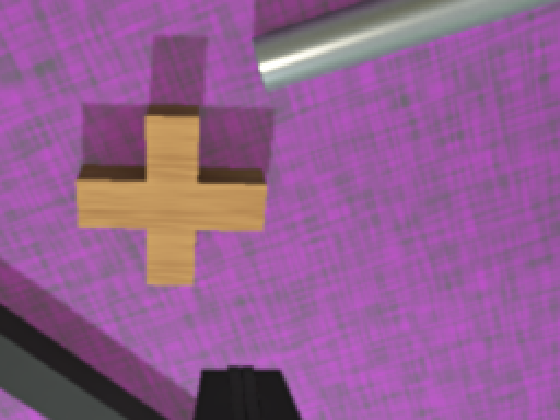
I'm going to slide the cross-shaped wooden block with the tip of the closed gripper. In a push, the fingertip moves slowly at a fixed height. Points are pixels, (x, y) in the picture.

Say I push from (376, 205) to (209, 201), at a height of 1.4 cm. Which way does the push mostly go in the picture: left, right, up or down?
left

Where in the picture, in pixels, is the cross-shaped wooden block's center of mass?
(171, 197)

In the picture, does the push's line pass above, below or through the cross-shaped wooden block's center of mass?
Through it

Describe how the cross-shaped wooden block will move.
It slides along with almost no turn.
